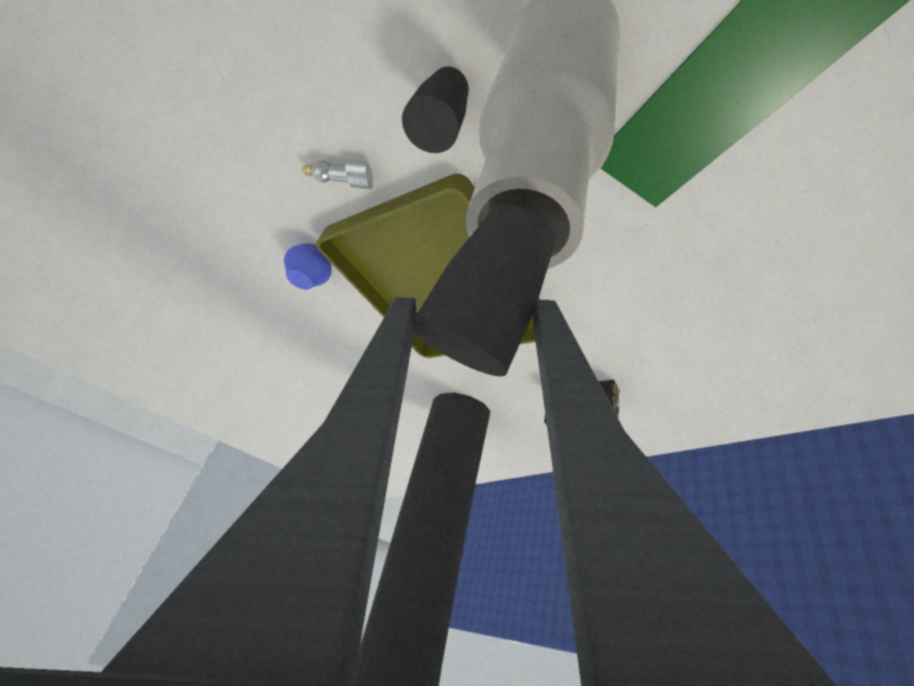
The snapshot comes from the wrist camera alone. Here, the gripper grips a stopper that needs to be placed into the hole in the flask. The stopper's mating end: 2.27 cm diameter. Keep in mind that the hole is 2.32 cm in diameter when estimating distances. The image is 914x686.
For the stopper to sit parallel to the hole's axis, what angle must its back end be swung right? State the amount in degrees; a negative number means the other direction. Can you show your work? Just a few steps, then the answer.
Leading end at [521, 229]
30 mm back along its center line: [465, 335]
If it were straight, that would be at [499, 325]
The difference has a component of 32.7 px left
At about 4.68 px/mm, that's 32.7 / 4.68 = 7.0 mm
Its back end leans asin(7.0 / 30) = 13° that way, so its leading end points right
So: 13
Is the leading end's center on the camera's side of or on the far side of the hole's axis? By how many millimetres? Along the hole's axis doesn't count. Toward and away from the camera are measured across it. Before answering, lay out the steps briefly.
Leading end at [521, 229], hole at [522, 228]
Gap along the axis ≈ 3.6 mm
Pushed straight in, it lands at [524, 220]
Its miss has a component of 8.9 px towards the camera
Scale that way ≈ 3.25 px/mm
Offset = 8.9 / 3.25 = 2.7 mm
So: Camera's side, 2.7 mm
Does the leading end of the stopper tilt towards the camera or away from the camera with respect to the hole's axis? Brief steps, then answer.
If it were straight, the stopper would be seen about 40° from end-on
It's seen about 60° from end-on
Its back end leans 60 - 40 = 20° away from the camera, so its leading end points towards the camera
So: Towards
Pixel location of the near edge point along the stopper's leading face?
[523, 208]
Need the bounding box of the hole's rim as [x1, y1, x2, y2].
[477, 188, 569, 263]
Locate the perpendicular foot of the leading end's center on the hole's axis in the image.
[520, 238]
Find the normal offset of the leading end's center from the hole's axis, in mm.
2.7 mm
